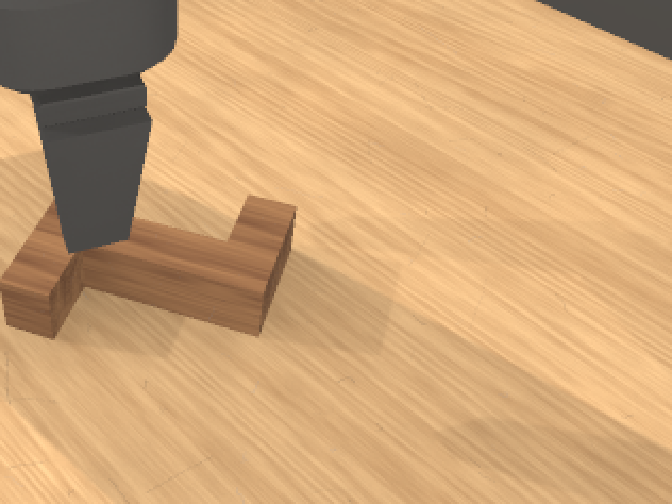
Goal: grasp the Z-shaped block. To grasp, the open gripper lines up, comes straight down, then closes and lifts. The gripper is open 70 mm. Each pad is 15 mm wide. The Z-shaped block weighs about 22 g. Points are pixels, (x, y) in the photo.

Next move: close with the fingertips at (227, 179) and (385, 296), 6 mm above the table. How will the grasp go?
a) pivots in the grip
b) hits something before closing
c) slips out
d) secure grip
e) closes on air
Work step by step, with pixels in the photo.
Way in: clear.
The fingers overlap it by 14 mm from their tips.
They meet a corner or a slope.
That's too steep for friction to hold.
Answer: c
